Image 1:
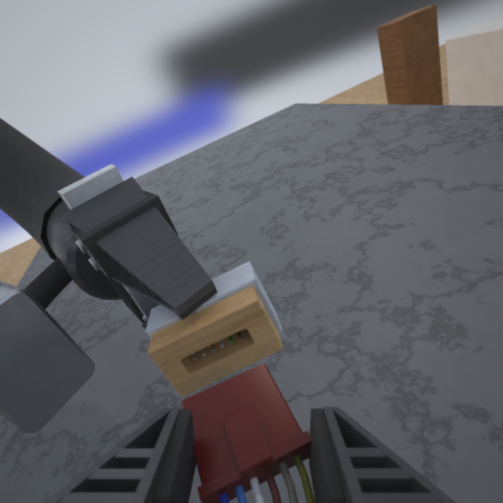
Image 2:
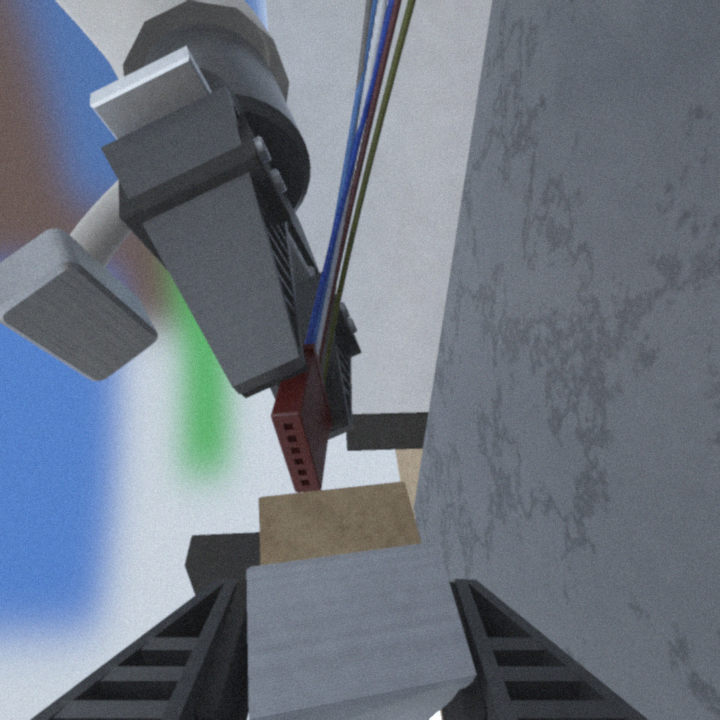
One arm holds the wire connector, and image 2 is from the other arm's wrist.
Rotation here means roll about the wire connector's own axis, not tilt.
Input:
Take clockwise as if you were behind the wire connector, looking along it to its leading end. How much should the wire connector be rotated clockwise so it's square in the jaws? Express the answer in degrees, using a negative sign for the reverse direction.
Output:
9
